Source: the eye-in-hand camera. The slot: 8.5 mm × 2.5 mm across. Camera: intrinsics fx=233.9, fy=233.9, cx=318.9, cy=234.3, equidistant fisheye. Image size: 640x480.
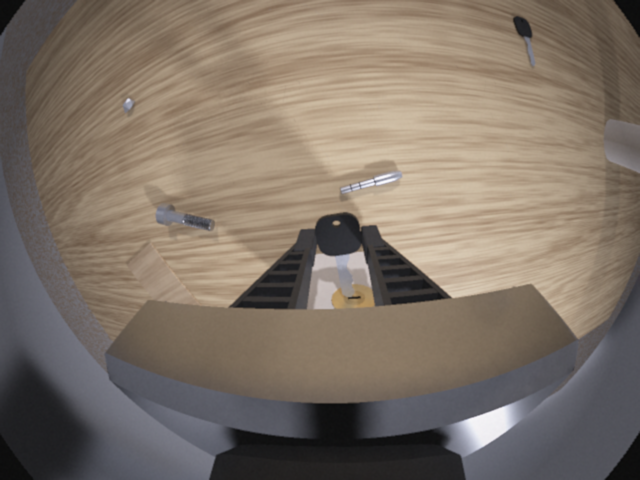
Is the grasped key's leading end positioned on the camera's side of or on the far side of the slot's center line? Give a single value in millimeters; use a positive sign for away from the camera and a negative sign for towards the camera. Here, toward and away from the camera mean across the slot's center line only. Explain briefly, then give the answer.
Tip at (349, 295), slot at (354, 297)
Gap along the axis ≈ 2.1 mm
Pushed straight in, it lands at (349, 298)
Its miss has a component of 0.4 px towards the camera
Scale that way ≈ 1.0 px/mm
Offset = 0.4 / 1.0 = 0.4 mm
Final answer: -0.4
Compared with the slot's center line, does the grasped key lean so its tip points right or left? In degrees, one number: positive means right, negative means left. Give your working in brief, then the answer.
Tip at (349, 295)
50 mm back along its center line: (337, 226)
If it were straight, that would be at (346, 223)
The difference has a component of 9.7 px left
At about 1.87 px/mm, that's 9.7 / 1.87 = 5.2 mm
Its tail end leans asin(5.2 / 50) = 6° that way, so its tip points right
Final answer: 6
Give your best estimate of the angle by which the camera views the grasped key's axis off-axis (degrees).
48°
